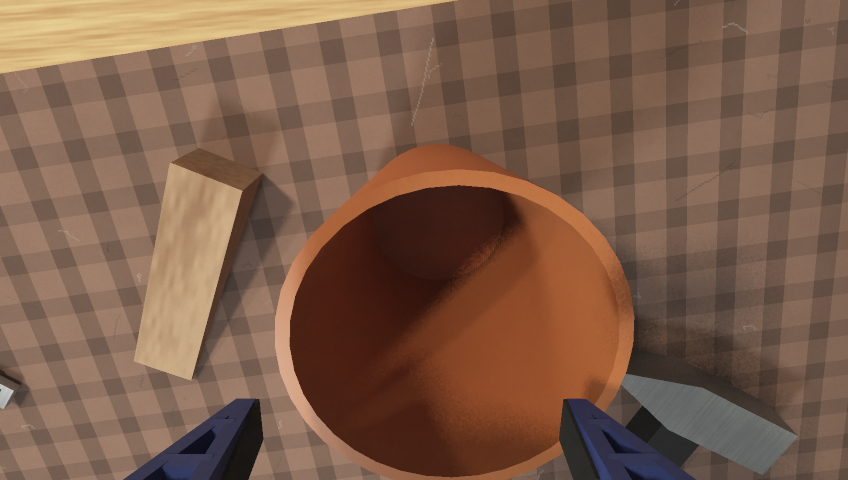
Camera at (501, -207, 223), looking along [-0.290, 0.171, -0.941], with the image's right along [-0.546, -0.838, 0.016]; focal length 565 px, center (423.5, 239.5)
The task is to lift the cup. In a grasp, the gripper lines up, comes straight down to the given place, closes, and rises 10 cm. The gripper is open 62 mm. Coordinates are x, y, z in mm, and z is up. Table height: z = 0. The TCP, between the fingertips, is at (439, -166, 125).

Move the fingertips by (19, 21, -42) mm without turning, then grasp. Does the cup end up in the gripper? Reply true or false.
true

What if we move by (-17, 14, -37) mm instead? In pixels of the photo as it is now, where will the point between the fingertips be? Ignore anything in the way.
(404, 398)

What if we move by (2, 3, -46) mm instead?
(399, 317)

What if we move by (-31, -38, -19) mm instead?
(611, 386)

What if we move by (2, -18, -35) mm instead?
(465, 294)
